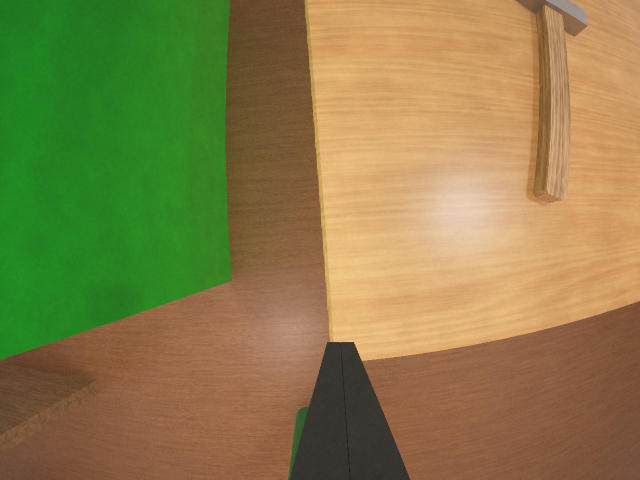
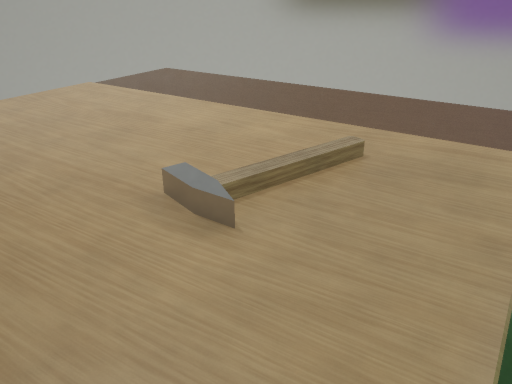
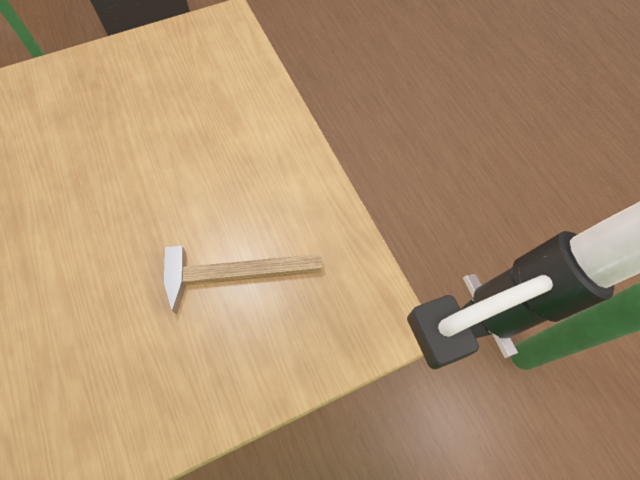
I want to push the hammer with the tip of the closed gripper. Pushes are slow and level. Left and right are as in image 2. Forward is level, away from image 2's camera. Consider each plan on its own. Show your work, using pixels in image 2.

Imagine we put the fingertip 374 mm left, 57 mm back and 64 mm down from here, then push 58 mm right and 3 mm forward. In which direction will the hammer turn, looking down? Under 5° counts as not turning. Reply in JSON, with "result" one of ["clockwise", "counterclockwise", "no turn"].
Center of mass: [209, 187]
Path: [156, 181] to [222, 180]
Looking along the push, its line passes 26 mm left of the center of mass.
Pushing on the left turns it clockwise.
Answer: {"result": "clockwise"}

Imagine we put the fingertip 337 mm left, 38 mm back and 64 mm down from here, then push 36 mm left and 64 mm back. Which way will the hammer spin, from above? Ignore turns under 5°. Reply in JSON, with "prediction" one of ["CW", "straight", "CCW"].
Center of mass: [209, 187]
Path: [200, 173] to [146, 204]
Looking along the push, its line passes 32 mm right of the center of mass.
Pushing on the right turns it counterclockwise.
Answer: {"prediction": "CCW"}

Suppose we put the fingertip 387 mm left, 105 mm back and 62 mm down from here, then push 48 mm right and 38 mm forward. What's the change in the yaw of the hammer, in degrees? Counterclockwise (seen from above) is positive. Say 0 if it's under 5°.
Center of mass: [209, 187]
Path: [127, 204] to [194, 184]
Looking along the push, its line passes 20 mm left of the center of mass.
Pushing on the left turns it clockwise.
Answer: -39

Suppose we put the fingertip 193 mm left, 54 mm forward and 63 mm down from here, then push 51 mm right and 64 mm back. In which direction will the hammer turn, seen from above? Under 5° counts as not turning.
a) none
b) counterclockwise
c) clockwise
Center of mass: [209, 187]
Path: [339, 141] to [401, 162]
Looking along the push, its line passes 187 mm left of the center of mass.
Pushing on the left turns it clockwise.
Answer: c

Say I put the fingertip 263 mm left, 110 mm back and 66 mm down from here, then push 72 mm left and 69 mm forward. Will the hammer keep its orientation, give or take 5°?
Center of mass: [209, 187]
Path: [284, 211] to [202, 176]
Looking along the push, its line passes 21 mm right of the center of mass.
Pushing on the right turns it counterclockwise.
Answer: No

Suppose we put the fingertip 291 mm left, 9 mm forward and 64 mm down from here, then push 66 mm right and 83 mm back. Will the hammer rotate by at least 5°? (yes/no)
Center of mass: [209, 187]
Path: [250, 156] to [325, 190]
Looking along the push, its line passes 81 mm left of the center of mass.
Pushing on the left turns it clockwise.
Answer: yes
